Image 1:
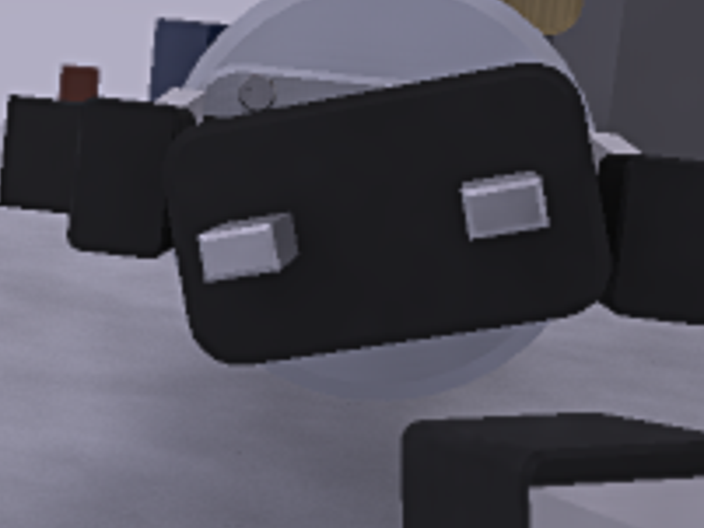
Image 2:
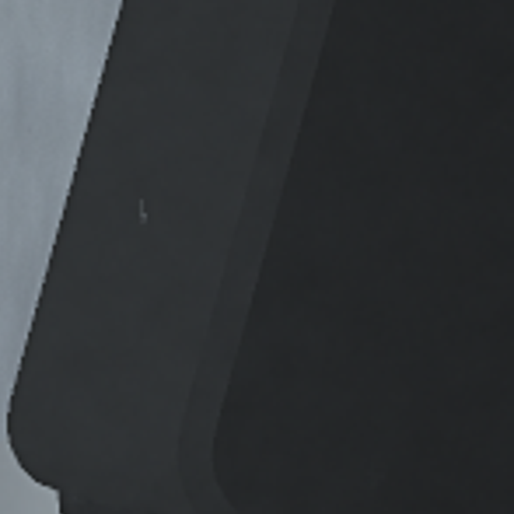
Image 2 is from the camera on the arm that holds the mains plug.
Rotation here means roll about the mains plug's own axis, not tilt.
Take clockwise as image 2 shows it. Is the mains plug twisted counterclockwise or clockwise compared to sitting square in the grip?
Clockwise
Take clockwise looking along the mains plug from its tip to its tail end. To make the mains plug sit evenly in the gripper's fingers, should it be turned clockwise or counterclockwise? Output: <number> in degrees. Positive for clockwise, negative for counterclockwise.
16.6
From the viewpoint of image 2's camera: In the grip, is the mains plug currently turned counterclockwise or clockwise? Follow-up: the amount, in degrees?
Clockwise, 16.6 degrees
